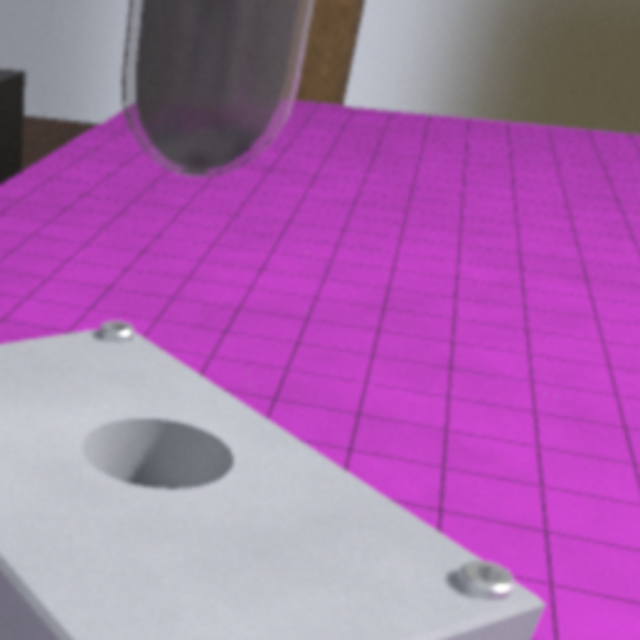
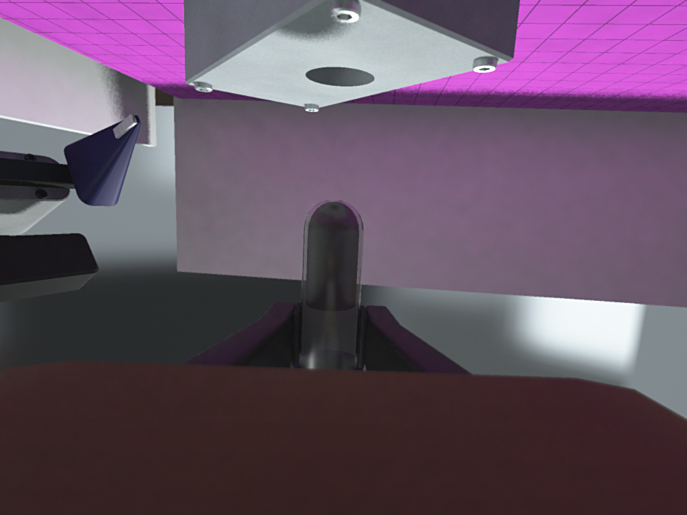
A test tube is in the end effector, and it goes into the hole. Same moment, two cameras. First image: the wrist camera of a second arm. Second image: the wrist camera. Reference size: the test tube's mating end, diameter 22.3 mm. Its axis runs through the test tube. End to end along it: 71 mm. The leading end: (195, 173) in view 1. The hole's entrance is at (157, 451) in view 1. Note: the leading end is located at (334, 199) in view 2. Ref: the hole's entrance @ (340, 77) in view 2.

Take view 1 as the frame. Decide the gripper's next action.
It's lined up and straight, so push it straight in.
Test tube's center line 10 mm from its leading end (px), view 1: (206, 92)
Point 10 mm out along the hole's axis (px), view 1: (165, 393)
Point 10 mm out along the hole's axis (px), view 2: (338, 107)
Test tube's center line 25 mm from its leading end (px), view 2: (332, 267)
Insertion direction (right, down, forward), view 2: [0.05, -0.98, -0.17]
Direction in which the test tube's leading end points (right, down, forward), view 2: [0.04, -0.98, -0.17]
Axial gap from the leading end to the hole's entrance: 0.0418 m
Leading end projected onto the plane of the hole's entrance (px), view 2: (340, 77)
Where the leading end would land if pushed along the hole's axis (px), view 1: (157, 451)
